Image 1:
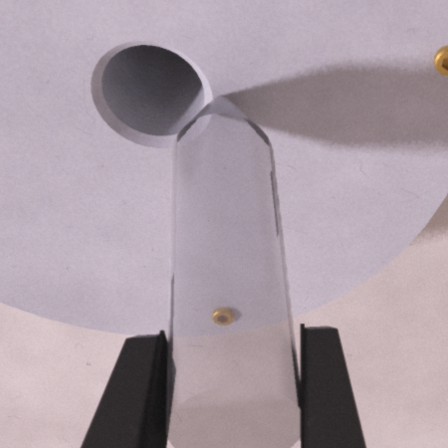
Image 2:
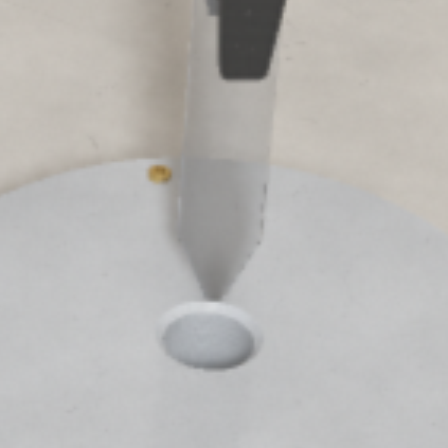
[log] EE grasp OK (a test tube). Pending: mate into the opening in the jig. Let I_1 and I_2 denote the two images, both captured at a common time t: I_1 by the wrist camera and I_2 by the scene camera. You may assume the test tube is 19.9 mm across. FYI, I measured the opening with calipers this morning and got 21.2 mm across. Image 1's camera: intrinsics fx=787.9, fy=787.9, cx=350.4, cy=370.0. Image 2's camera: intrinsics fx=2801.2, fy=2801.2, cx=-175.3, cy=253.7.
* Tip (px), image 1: [220, 107]
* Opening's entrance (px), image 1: [152, 97]
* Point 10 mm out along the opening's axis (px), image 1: [146, 125]
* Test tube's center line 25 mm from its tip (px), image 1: [224, 180]
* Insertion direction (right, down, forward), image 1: [-0.04, -0.77, 0.63]
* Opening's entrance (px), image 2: [209, 335]
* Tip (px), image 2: [214, 296]
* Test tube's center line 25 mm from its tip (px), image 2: [221, 206]
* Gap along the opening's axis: 0.4 mm
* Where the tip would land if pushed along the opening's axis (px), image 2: [214, 297]
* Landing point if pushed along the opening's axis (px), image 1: [220, 106]
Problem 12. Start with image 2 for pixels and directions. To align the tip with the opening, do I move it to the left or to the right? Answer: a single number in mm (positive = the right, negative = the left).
-0.3
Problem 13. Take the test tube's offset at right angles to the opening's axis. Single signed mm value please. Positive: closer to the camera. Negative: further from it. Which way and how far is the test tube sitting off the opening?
-14.1
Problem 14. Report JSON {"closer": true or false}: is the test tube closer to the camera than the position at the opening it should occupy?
{"closer": false}
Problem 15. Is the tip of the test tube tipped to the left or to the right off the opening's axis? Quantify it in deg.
Right, 0.7 degrees
